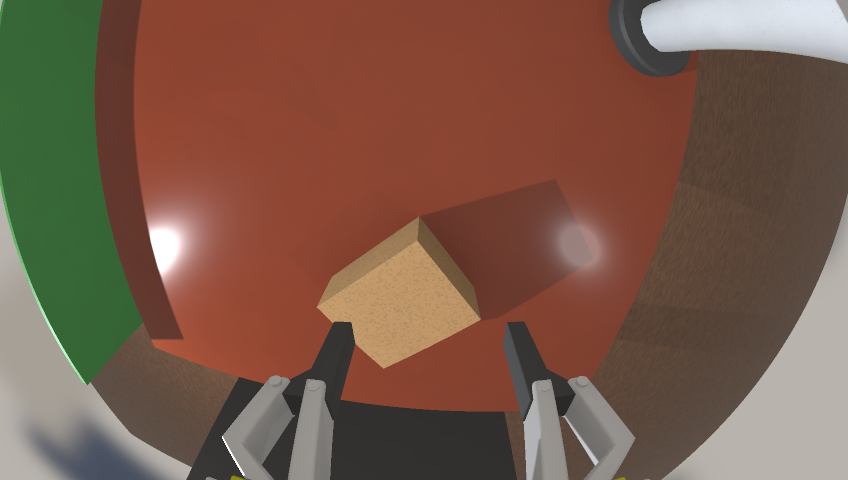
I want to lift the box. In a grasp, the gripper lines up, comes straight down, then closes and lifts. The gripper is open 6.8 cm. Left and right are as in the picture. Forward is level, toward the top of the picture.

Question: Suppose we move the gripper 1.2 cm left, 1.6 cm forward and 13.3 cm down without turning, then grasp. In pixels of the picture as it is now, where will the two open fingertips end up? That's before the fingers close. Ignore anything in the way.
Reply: [372, 205] and [456, 205]

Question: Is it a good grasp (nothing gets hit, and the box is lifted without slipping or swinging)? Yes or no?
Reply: No

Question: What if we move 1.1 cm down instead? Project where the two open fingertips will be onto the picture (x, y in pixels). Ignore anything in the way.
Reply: [358, 318] and [500, 318]

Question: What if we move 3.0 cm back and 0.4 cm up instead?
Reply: [360, 382] and [496, 382]

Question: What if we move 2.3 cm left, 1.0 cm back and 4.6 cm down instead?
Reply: [333, 293] and [447, 295]

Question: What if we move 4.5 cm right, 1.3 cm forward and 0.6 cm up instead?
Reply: [457, 321] and [605, 312]
